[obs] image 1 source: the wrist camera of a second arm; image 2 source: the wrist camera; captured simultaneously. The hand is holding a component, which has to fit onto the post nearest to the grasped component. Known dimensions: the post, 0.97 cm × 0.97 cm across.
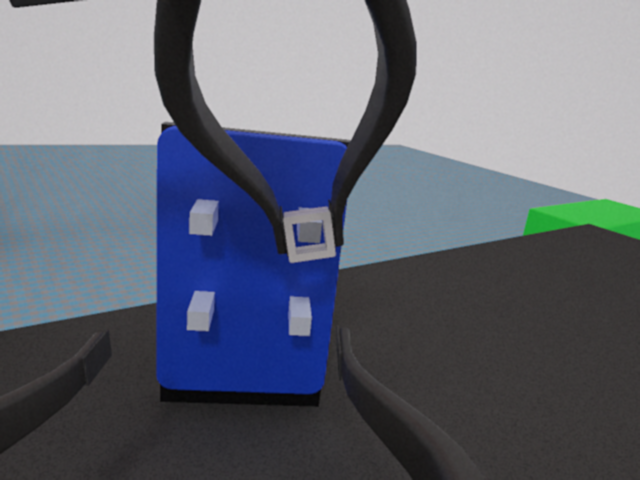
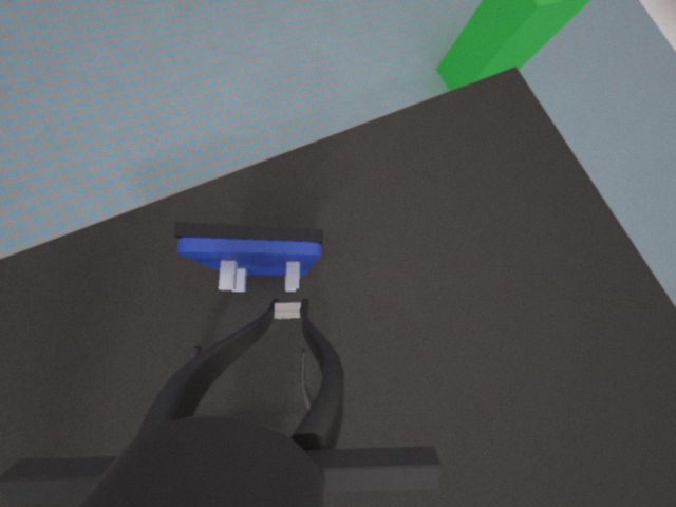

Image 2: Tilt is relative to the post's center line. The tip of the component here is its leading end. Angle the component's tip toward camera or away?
toward

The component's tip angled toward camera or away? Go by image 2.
away

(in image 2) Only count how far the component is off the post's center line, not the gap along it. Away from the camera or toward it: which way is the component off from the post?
toward

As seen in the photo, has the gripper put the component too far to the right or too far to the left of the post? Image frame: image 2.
It has put it too far to the left.
